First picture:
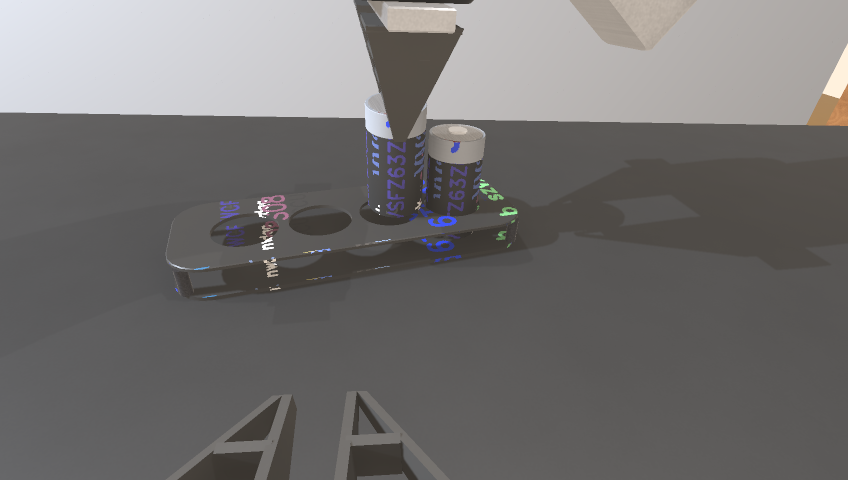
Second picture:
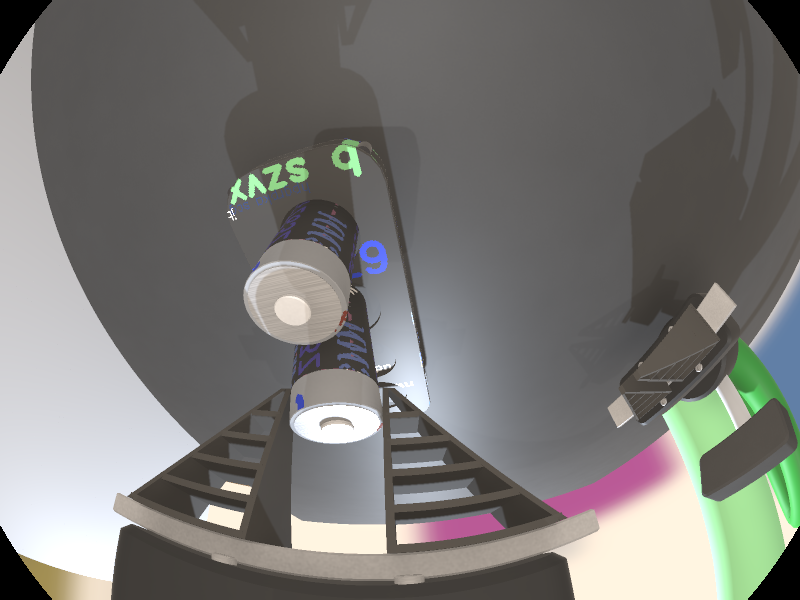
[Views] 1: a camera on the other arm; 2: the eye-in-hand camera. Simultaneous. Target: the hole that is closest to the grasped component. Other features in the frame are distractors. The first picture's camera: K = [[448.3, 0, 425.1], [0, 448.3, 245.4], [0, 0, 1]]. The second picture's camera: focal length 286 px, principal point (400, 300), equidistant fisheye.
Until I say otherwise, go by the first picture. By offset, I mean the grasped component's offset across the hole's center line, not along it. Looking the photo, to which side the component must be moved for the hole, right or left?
Left
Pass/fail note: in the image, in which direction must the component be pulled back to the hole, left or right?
Left
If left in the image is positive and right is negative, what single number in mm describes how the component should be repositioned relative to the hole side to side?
+3 mm
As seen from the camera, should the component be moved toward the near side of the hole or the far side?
near
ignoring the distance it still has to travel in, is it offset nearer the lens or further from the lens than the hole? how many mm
further from the lens, 5 mm
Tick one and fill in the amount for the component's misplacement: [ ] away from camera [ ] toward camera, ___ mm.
Away from camera, 5 mm
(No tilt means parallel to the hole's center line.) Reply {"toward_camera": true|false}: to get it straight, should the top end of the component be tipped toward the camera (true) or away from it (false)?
{"toward_camera": false}
